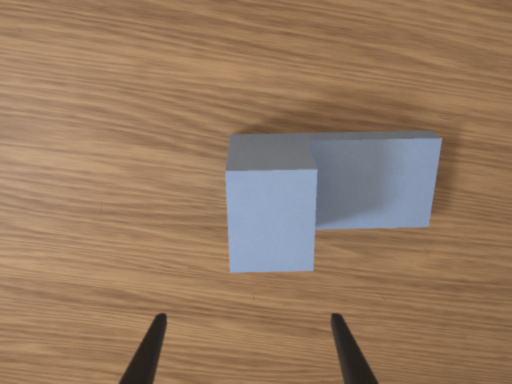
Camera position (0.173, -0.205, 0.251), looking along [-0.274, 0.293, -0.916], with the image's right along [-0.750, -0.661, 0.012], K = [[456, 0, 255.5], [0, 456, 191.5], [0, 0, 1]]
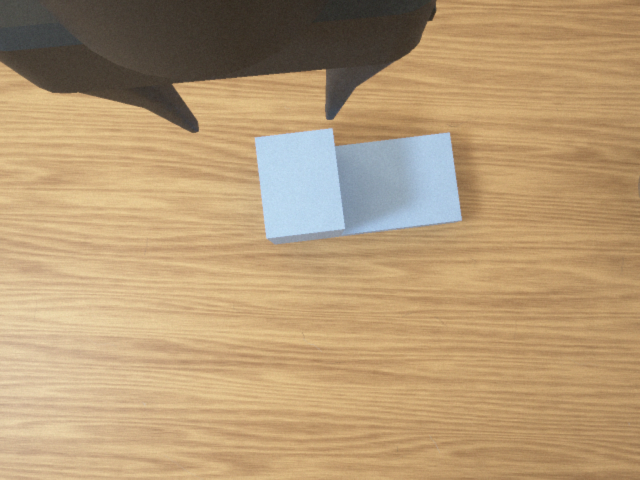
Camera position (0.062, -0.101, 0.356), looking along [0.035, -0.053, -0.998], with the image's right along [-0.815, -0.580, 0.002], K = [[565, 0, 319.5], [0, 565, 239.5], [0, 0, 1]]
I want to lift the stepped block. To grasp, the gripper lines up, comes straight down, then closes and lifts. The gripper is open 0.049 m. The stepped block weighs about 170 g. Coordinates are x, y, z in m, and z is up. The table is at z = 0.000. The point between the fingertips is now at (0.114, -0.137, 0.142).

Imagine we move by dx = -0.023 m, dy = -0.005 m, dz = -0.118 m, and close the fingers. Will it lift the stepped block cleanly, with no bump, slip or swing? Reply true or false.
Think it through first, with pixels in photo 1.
Open fingertips: (241, 193) and (330, 193)
Their height above the table: 0.023 m
Way in: a finger hits the stepped block at (240, 225).
Answer: false

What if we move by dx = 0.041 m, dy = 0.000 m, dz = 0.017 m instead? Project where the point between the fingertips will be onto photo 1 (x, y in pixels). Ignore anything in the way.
(121, 276)

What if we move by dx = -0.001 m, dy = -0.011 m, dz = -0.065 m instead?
(267, 202)
